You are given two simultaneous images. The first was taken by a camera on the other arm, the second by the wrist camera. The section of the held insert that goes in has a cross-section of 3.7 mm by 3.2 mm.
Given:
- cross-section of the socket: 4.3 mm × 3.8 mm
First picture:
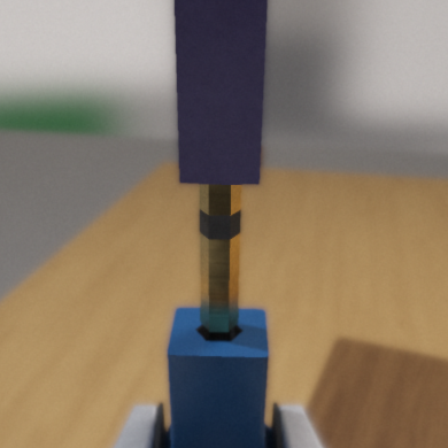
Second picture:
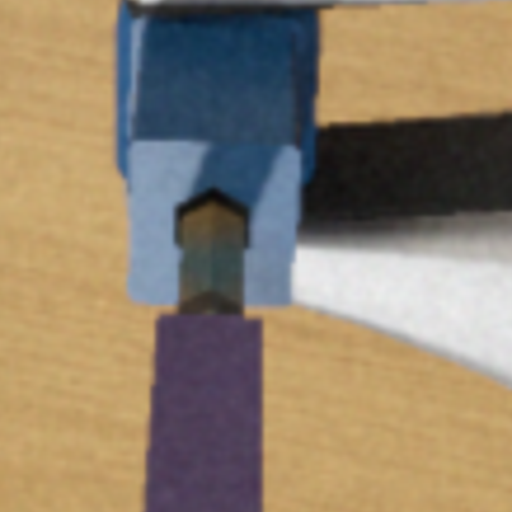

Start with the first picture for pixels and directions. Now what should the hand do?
It's lined up and straight, so guide it straight in.
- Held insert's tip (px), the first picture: (219, 323)
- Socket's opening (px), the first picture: (219, 330)
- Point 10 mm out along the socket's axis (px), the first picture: (219, 235)
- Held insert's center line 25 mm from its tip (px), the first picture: (221, 40)
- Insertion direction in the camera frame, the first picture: [0.00, 0.87, 0.49]
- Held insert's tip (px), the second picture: (212, 233)
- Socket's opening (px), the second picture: (212, 226)
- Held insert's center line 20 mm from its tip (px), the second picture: (205, 435)
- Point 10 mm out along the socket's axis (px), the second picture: (209, 319)
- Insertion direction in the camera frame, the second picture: [0.00, -0.60, 0.80]
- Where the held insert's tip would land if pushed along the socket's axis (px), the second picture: (212, 226)
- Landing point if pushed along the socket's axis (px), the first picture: (219, 330)
